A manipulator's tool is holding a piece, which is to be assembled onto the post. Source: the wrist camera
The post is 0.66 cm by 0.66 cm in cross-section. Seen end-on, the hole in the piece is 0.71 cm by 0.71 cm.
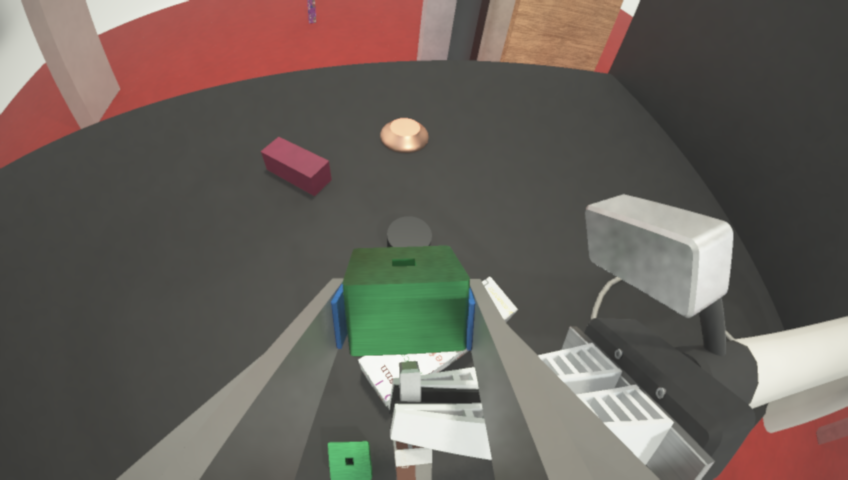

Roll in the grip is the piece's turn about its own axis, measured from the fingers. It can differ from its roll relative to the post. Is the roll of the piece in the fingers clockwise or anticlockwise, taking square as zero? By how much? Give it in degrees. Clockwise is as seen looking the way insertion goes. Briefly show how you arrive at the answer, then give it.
Across its leading end, its midline runs from x=353, y=328 to x=456, y=323
Square in the fingers, that would run from x=354, y=325 to x=457, y=326
So it's rolled about 6° anticlockwise
Answer: anticlockwise, 6 degrees
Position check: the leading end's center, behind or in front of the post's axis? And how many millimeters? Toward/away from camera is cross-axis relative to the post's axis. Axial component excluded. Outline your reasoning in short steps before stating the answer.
Leading end at x=405, y=326, post at x=409, y=365
Gap along the axis ≈ 13.0 mm
Pushed straight on, it lands at x=406, y=359
Its miss has a component of 6.1 px away from the viewer
Scale that way ≈ 1.68 px/mm
Offset = 6.1 / 1.68 = 3.6 mm
Answer: behind, 3.6 mm
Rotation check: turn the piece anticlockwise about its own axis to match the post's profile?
yes
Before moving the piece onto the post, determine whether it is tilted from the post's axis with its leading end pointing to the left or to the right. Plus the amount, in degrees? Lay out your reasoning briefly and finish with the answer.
Leading end at x=405, y=326
20 mm back along its center line: x=404, y=268
If it were straight, that would be at x=404, y=268
The difference has a component of 0.2 px to the left
At about 3.31 px/mm, that's 0.2 / 3.31 = 0.1 mm
Its rear end leans asin(0.1 / 20) = 0° that way
Answer: 0 degrees
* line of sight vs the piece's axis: 61 degrees
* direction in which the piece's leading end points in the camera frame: [0.00, 0.97, 0.26]
